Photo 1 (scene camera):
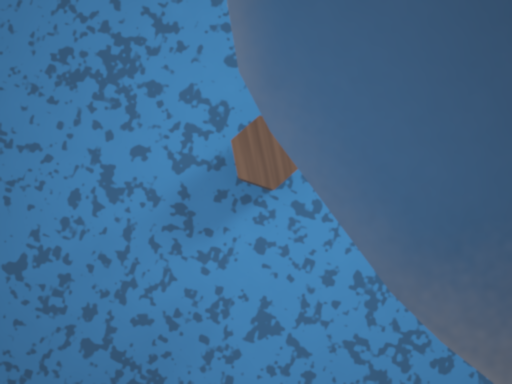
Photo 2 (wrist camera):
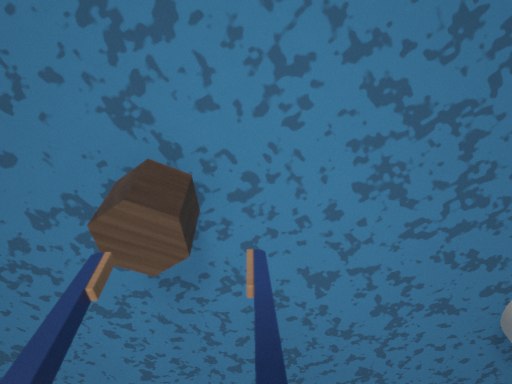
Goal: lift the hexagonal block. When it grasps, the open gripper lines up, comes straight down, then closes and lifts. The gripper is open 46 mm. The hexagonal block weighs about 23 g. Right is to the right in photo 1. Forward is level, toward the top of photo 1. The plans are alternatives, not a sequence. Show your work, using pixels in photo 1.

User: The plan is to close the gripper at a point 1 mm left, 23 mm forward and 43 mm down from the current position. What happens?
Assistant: Open fingertips: (273, 110) and (316, 168)
Their height above the table: 8 mm
Way in: clear.
The fingers overlap it by 25 mm from their tips.
They only catch its edge, so the first finger pushes it aside.
Answer: A finger catches its edge, and pushes it aside.

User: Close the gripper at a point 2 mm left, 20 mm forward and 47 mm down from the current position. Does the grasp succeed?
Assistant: Open fingertips: (272, 117) and (314, 173)
Their height above the table: 4 mm
Way in: clear.
The fingers overlap it by 29 mm from their tips.
They only catch its edge, so the first finger pushes it aside.
Answer: No

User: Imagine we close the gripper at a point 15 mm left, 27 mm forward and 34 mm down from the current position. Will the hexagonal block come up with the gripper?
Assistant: Open fingertips: (251, 100) and (296, 160)
Their height above the table: 18 mm
Way in: a finger hits the hexagonal block at (297, 160).
Answer: No.

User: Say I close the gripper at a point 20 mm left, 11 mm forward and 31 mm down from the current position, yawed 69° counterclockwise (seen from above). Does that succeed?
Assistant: Open fingertips: (229, 167) and (302, 146)
Their height above the table: 20 mm
Way in: clear.
The fingers overlap it by 13 mm from their tips.
Width at the pads: 36 mm
Once gripped, the pads press on it about 5° from head-on.
Weight: about 23 g
Center of mass: (265, 156), 1 mm horizontally from the middle of where it's gripped
The pads can hold that.
Answer: Yes.

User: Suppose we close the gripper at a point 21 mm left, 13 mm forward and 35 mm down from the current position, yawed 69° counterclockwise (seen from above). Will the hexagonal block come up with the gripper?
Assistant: Open fingertips: (228, 164) and (300, 144)
Their height above the table: 16 mm
Way in: clear.
The fingers overlap it by 18 mm from their tips.
Width at the pads: 36 mm
Once gripped, the pads press on it about 5° from head-on.
Weight: about 23 g
Center of mass: (265, 156), 1 mm horizontally from the middle of where it's gripped
The pads can hold that.
Answer: Yes.
